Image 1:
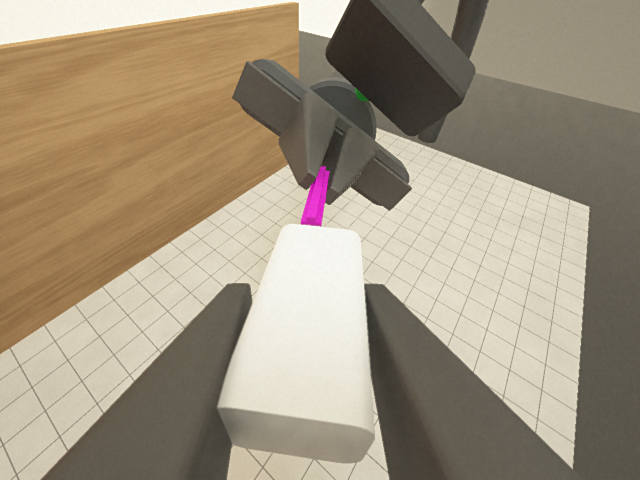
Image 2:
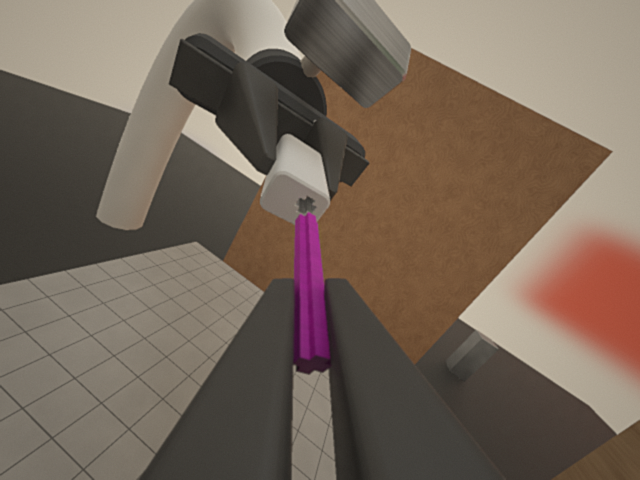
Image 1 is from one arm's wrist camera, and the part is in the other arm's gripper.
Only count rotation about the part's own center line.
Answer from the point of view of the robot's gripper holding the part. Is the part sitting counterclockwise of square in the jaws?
no
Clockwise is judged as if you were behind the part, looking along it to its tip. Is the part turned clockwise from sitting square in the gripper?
yes
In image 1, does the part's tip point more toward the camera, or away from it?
toward
